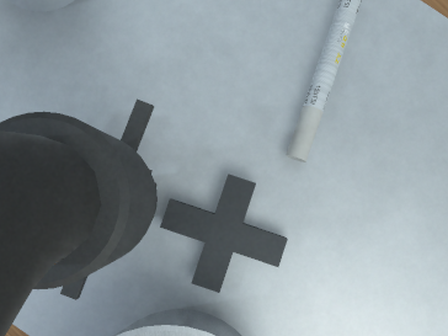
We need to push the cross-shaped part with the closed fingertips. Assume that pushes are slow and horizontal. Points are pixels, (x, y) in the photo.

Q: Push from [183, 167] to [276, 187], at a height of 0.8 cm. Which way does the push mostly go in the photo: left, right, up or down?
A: right

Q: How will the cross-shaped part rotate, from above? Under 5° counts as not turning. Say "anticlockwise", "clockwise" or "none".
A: clockwise
